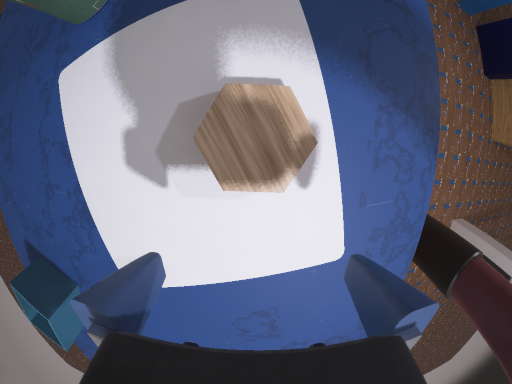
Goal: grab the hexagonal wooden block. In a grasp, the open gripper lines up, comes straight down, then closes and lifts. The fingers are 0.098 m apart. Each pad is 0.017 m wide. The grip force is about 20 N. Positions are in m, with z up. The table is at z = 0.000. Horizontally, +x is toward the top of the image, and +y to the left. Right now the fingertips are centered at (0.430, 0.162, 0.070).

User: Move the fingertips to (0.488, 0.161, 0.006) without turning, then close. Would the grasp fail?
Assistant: No.

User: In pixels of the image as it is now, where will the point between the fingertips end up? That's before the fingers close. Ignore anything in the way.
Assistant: (256, 142)
